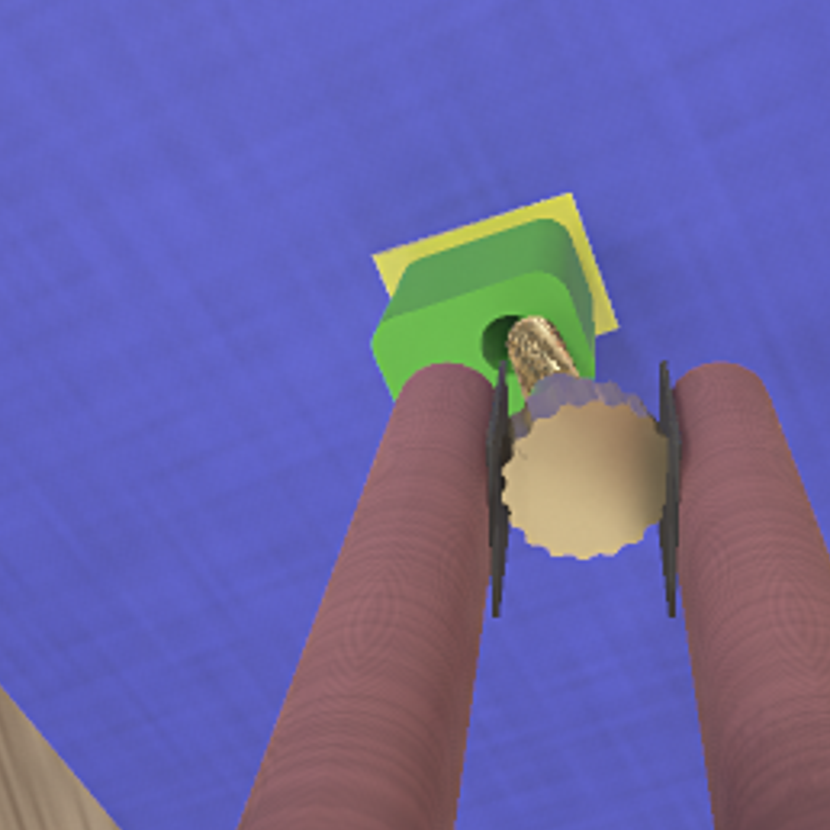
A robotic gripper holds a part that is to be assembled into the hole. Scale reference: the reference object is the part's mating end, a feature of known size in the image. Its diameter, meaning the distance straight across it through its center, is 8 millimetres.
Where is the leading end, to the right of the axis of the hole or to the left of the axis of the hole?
right
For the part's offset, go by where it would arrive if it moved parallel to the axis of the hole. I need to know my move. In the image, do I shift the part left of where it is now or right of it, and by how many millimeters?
Left of it, 3.0 mm
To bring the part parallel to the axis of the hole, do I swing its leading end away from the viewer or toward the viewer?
toward
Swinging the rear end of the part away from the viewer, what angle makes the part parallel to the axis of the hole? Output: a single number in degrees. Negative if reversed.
3.4
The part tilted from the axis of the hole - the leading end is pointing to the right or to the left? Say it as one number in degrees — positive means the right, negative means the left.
-9.6
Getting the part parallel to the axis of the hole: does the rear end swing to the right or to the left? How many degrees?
left, 9.6°
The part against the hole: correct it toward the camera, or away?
away
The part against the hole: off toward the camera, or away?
toward the camera
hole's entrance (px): x=512, y=345
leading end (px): x=533, y=340
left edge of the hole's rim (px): x=480, y=341
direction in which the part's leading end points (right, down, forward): [-0.17, -0.35, 0.92]
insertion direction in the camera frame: [0.01, -0.39, 0.92]
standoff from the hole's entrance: 2.7 mm
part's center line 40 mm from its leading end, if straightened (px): x=518, y=471
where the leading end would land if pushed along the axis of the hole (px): x=534, y=334
